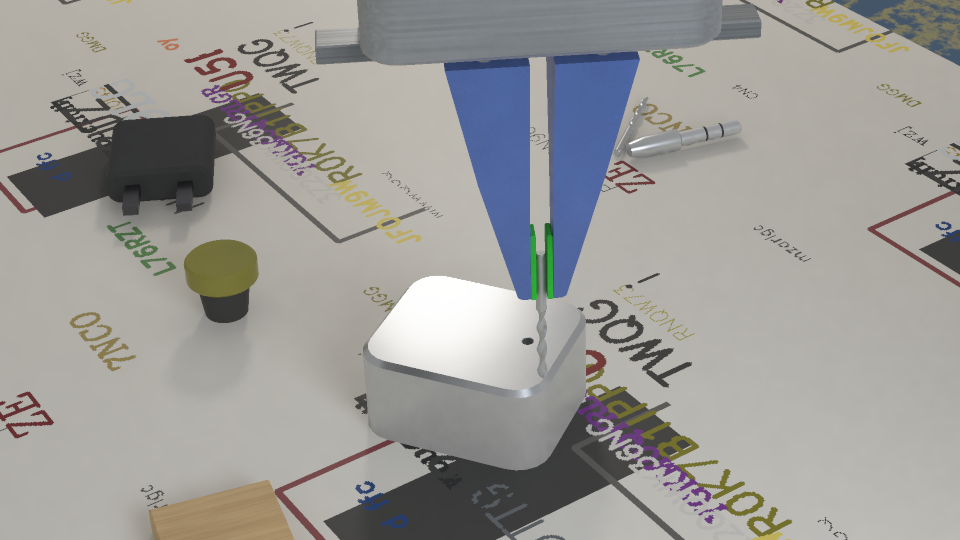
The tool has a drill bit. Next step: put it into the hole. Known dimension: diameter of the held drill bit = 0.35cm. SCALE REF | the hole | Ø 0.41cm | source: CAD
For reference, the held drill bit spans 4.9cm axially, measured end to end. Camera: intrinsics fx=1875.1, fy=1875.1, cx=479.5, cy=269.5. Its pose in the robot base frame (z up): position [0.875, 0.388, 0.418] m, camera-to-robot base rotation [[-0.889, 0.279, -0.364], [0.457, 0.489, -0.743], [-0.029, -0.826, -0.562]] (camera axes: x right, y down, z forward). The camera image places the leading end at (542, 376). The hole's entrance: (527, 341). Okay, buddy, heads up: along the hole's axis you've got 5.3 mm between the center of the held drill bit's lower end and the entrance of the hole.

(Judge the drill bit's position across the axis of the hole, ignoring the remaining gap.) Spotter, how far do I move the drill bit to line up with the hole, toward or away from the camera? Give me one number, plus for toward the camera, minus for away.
-26.9 mm

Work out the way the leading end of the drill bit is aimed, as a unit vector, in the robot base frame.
[0.00, 0.00, -1.00]

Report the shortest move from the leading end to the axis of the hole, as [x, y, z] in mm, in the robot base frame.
[-8.5, -26.0, 0.0]

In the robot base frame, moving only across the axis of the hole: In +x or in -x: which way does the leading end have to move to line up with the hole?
-x

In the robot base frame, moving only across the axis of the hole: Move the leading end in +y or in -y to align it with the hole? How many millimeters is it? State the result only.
26.0 mm -y
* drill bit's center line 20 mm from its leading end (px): (541, 327)
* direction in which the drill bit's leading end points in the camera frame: [0.03, 0.83, 0.56]
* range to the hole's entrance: 64.8 cm
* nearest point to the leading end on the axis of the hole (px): (527, 328)
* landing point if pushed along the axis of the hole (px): (542, 388)
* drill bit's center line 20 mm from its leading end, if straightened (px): (541, 327)
